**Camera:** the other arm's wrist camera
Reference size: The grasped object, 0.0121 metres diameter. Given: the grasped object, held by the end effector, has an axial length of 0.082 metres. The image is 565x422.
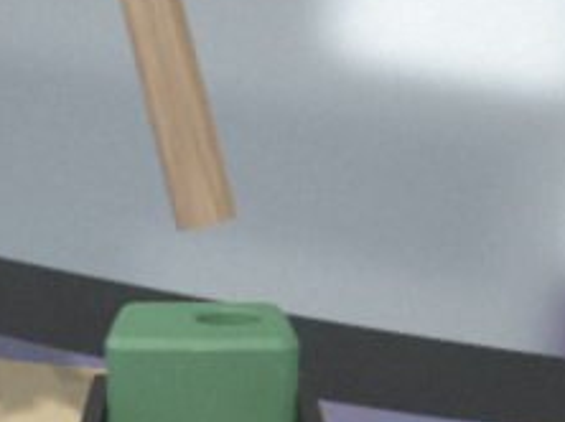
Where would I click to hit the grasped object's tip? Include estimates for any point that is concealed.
[207, 223]

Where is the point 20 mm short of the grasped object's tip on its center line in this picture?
[182, 124]

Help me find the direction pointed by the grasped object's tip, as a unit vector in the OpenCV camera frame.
[0.24, 0.97, 0.04]

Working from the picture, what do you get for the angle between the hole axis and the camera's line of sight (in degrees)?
76

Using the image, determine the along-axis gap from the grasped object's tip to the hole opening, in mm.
19

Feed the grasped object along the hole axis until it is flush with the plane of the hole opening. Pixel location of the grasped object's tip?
[207, 316]

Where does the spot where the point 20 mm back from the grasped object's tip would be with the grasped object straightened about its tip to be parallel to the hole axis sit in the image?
[207, 121]

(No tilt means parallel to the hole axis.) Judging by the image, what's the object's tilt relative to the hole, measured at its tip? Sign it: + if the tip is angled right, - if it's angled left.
14°

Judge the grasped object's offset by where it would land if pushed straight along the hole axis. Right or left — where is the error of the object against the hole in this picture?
Left

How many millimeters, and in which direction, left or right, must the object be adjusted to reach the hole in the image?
4 mm, right

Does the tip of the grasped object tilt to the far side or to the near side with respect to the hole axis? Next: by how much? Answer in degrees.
2 degrees to the near side

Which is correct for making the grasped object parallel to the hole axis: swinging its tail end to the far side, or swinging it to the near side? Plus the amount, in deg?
2 degrees to the near side

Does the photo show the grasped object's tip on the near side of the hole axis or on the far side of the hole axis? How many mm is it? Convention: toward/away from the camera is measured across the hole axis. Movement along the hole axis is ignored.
0 mm

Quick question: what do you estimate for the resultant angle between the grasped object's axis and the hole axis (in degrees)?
14
